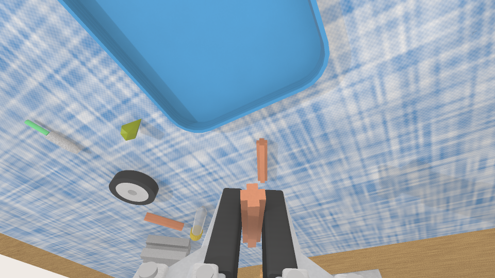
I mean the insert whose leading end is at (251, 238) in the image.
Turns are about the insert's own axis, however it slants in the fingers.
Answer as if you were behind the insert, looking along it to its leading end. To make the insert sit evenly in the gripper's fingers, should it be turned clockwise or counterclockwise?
clockwise

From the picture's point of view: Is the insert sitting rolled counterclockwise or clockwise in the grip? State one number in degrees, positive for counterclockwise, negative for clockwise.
6
